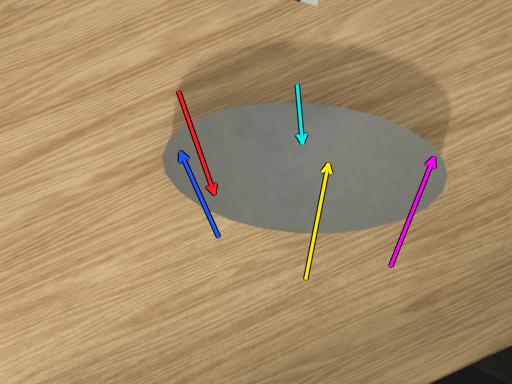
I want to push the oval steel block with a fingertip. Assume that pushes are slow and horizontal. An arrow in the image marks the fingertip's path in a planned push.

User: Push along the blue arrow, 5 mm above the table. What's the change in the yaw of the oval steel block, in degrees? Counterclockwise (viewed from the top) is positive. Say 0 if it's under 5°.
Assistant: -24
